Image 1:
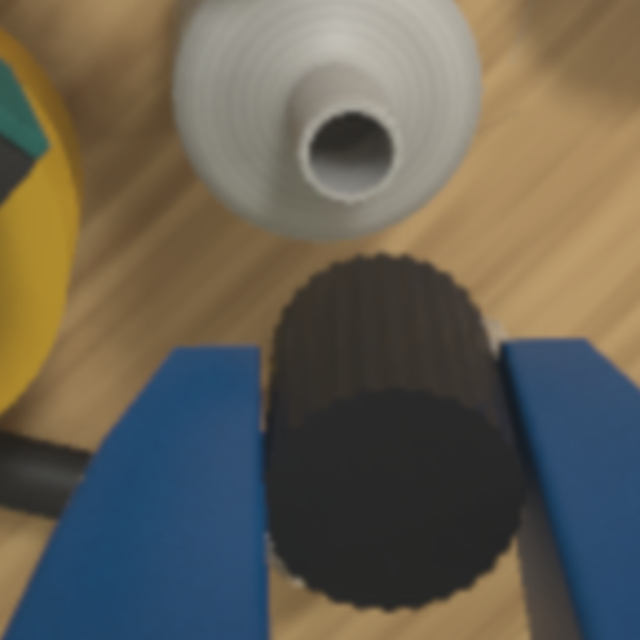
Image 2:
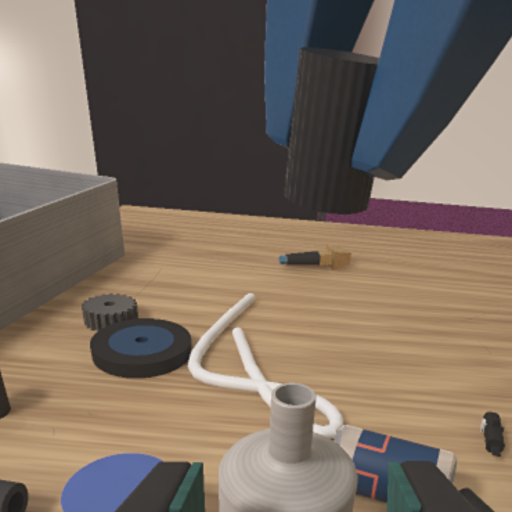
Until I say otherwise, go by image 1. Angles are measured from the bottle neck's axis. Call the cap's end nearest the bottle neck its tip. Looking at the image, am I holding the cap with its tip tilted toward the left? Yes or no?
No

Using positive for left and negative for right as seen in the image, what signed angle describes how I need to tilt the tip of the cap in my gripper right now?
5°

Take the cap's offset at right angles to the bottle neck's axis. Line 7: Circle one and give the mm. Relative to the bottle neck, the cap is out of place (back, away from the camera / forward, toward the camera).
Back, away from the camera, 1.4 mm

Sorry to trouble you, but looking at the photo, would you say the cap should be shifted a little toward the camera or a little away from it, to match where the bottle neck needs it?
toward

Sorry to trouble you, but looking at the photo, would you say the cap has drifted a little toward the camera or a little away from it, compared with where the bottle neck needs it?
away

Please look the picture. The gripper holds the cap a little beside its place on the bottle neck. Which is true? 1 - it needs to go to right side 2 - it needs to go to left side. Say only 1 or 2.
1

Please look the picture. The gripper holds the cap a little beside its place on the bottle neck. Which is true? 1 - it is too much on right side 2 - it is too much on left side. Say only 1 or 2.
2

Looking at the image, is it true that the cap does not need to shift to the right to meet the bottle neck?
No
